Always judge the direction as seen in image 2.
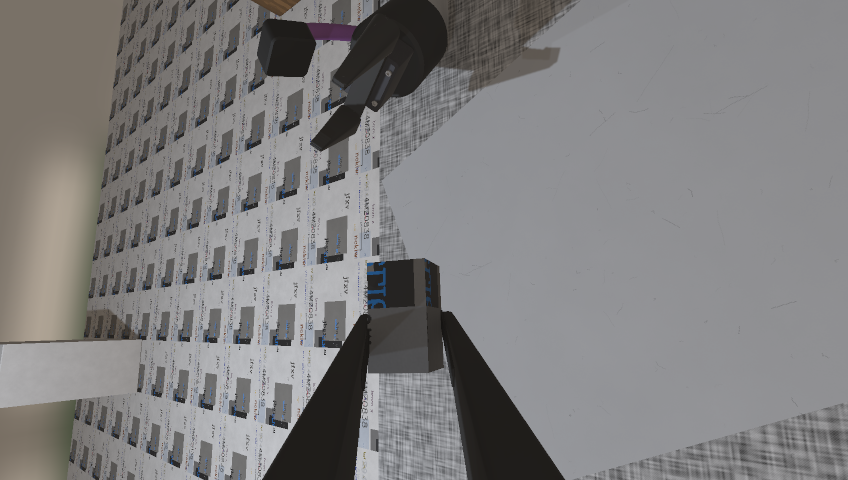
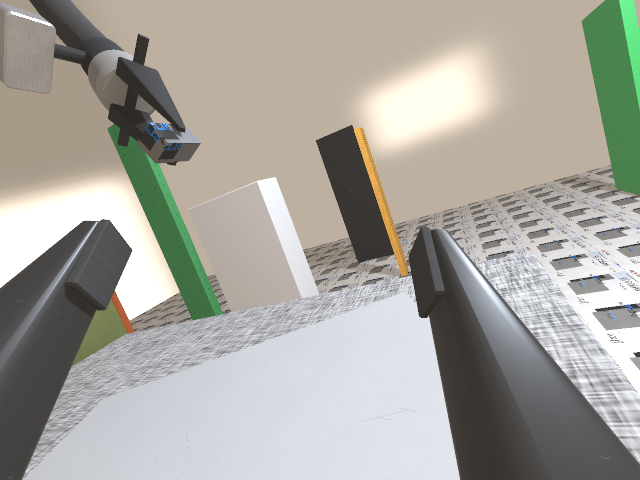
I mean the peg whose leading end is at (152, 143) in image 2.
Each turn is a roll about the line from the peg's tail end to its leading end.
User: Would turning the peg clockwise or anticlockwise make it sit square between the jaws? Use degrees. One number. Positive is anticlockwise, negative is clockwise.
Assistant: 18.1
